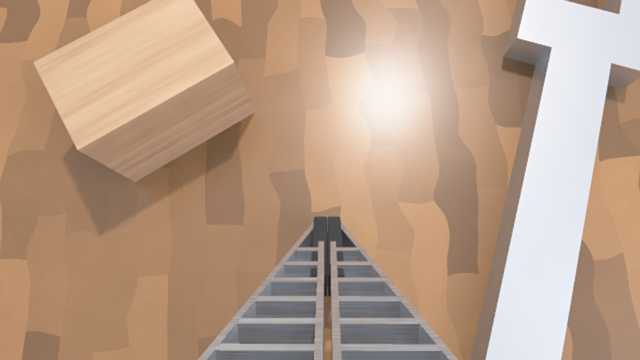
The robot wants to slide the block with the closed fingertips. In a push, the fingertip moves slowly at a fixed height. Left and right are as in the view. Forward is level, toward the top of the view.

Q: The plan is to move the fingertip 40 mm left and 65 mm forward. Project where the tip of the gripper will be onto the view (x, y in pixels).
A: (236, 78)

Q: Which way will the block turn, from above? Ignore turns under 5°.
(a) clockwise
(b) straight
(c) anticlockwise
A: c

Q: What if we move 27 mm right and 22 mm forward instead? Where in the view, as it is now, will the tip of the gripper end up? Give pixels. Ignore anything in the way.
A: (392, 172)
